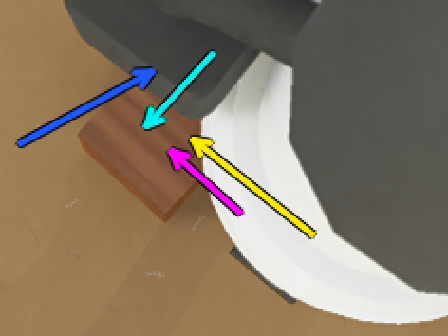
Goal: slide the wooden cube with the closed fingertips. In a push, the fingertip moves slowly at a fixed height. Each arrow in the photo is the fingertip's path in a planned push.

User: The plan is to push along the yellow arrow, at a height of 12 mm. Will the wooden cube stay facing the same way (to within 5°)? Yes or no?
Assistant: No
